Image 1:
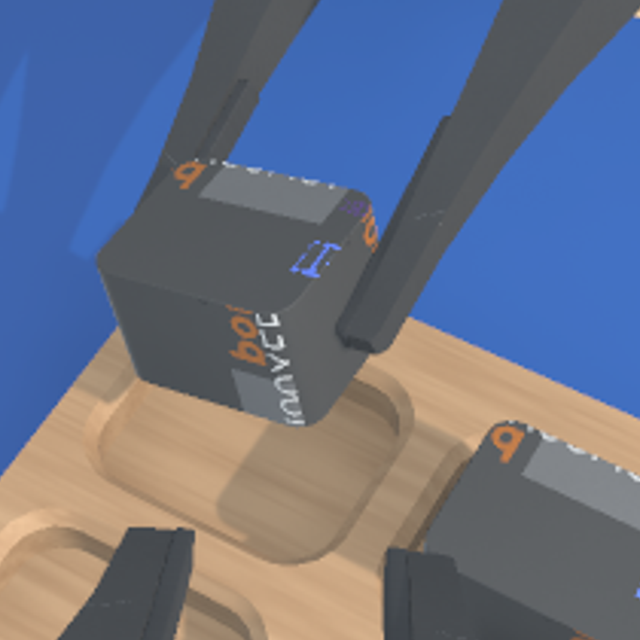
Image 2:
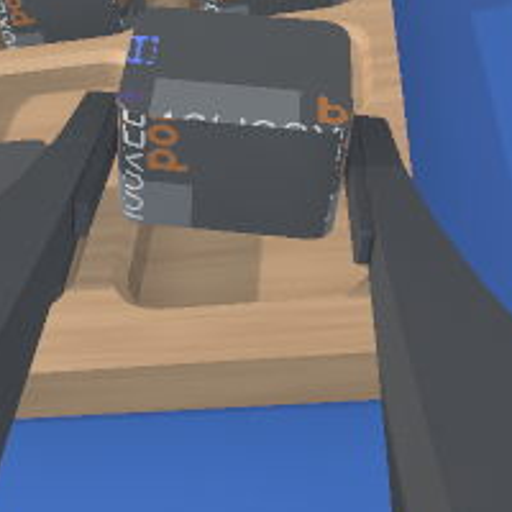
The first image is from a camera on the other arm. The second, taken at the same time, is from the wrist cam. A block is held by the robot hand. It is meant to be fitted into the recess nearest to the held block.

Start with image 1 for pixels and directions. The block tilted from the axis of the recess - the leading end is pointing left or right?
right
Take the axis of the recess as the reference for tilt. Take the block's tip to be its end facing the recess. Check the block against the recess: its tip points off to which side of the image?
Right
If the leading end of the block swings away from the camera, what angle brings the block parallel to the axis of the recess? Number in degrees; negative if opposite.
12
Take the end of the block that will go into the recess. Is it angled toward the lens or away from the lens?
Toward the lens
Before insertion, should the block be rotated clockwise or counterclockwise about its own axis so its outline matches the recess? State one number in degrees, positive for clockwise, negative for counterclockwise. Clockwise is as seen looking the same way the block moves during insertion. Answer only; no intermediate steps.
0
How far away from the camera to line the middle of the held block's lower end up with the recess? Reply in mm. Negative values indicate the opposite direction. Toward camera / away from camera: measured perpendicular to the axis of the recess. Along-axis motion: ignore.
-4.2
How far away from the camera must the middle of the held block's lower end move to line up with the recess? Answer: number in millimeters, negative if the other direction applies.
-4.2
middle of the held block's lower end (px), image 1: x=263, y=344
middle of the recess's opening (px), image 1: x=248, y=425
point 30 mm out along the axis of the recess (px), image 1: x=240, y=299
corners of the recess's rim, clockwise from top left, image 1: x=194, y=296, x=418, y=399, x=309, y=570, x=76, y=452
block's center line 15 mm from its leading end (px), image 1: x=240, y=262
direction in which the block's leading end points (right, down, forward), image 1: [0.21, 0.65, 0.73]
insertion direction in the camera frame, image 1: [0.04, 0.50, 0.86]
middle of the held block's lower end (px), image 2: x=230, y=171
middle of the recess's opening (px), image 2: x=248, y=220
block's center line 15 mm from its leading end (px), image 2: x=236, y=94
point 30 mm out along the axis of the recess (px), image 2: x=212, y=65
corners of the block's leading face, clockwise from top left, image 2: x=139, y=109, x=332, y=127, x=334, y=243, x=114, y=221
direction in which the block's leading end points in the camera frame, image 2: [-0.04, 0.78, 0.62]
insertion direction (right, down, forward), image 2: [0.20, 0.83, 0.52]
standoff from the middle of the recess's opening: 14.1 mm
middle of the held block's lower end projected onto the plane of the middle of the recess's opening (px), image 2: x=247, y=241
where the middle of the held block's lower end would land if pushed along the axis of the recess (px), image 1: x=265, y=401
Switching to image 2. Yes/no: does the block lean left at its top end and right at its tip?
no
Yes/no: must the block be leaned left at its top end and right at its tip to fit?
yes
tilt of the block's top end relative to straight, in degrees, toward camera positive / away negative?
+8°
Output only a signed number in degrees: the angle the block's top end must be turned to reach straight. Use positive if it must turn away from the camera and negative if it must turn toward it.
8
